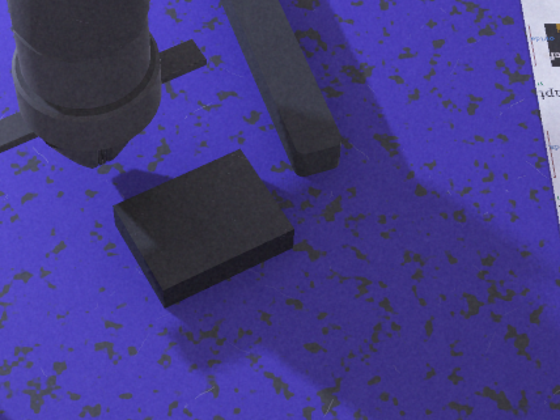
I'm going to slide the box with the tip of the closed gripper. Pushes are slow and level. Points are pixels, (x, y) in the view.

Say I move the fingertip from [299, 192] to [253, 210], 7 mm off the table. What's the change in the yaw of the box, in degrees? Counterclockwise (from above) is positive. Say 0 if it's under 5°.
0
